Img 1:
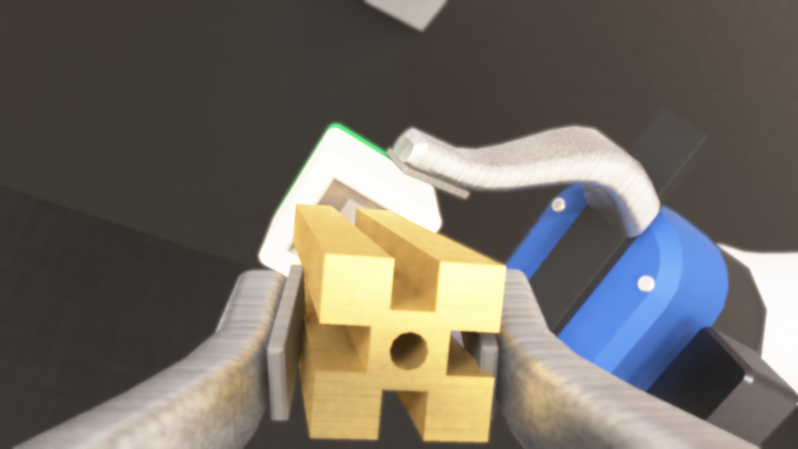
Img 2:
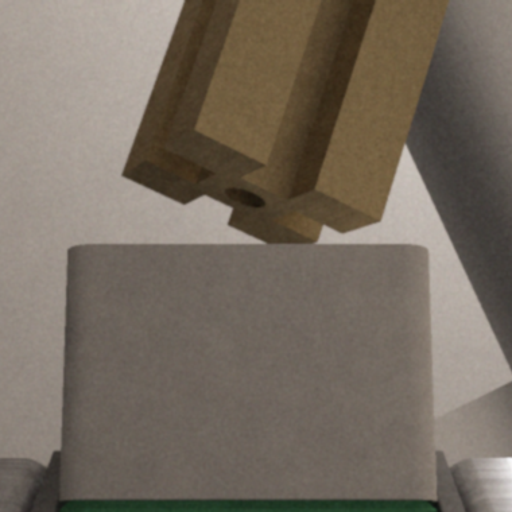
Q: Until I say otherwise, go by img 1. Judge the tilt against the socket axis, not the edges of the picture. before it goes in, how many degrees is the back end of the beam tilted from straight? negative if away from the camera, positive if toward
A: +16°

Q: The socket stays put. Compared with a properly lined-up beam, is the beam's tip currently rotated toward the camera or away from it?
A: The tip is rotated 16° away from the camera.

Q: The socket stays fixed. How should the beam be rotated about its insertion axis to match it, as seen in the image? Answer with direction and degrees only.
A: clockwise 26 degrees

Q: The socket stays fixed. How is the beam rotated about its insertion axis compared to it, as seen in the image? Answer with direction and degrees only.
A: counterclockwise 26 degrees

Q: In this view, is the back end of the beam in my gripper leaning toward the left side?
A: No

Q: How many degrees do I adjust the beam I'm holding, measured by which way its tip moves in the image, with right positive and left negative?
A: 7°

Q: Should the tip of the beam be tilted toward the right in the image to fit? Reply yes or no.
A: yes

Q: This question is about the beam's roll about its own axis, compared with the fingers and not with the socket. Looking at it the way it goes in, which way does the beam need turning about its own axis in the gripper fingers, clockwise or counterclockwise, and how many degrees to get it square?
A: 5° counterclockwise

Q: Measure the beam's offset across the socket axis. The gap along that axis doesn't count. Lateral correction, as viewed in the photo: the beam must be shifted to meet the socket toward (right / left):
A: Right
